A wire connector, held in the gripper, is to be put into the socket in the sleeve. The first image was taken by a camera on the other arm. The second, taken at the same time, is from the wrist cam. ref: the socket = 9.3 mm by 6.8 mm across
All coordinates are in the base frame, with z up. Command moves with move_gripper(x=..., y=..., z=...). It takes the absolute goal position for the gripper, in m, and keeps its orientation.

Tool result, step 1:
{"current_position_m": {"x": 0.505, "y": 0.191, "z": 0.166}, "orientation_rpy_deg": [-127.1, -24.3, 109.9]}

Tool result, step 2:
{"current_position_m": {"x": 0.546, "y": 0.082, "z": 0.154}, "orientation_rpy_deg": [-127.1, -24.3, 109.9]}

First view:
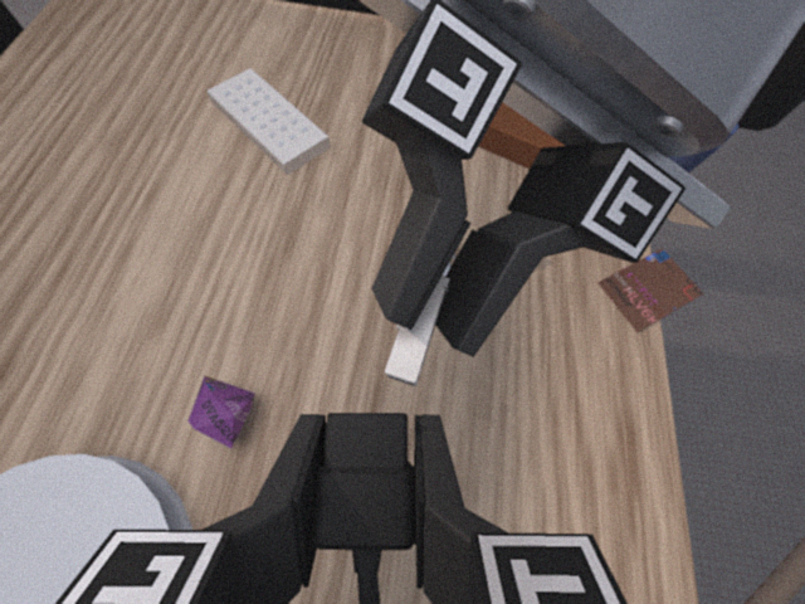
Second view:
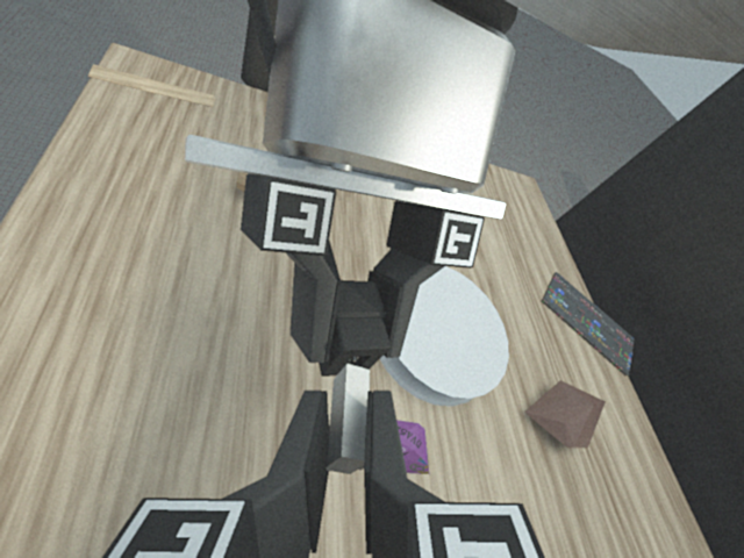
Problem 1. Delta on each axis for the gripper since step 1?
{"x": 0.041, "y": -0.109, "z": -0.012}
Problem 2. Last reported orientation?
[-127.1, -24.3, 109.9]
